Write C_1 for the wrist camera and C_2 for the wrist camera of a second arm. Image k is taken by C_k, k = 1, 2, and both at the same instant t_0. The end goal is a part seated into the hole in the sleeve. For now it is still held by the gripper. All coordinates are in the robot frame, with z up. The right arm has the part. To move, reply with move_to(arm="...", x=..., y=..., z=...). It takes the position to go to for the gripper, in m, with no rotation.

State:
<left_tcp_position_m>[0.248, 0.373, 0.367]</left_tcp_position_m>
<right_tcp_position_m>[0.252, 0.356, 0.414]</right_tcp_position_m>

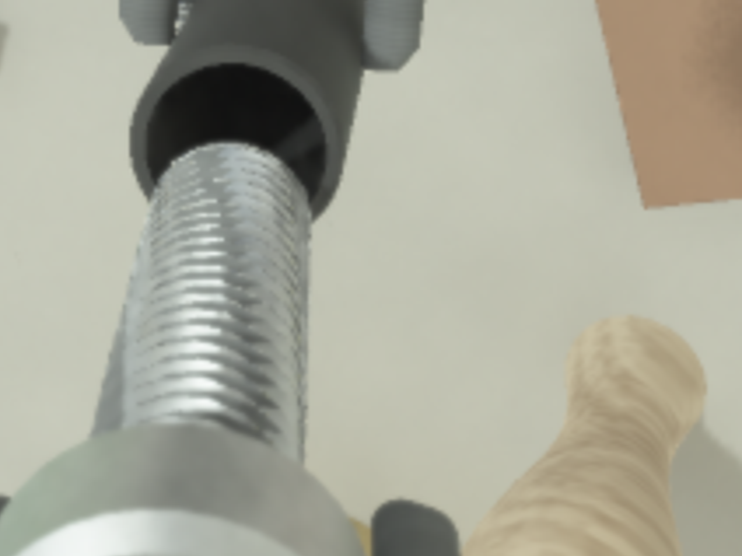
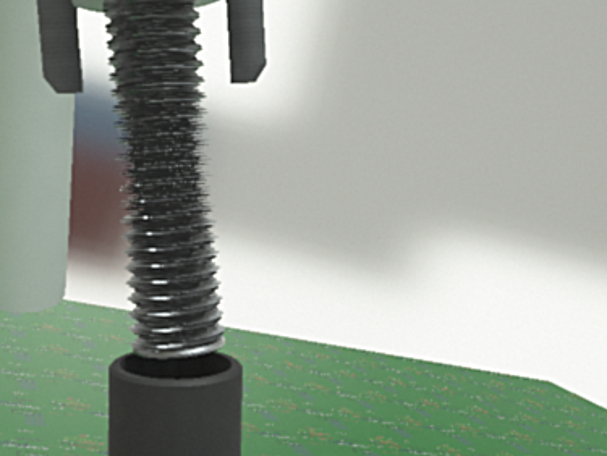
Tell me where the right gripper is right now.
[0.252, 0.356, 0.414]

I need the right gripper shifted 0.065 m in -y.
move_to(arm="right", x=0.252, y=0.291, z=0.414)
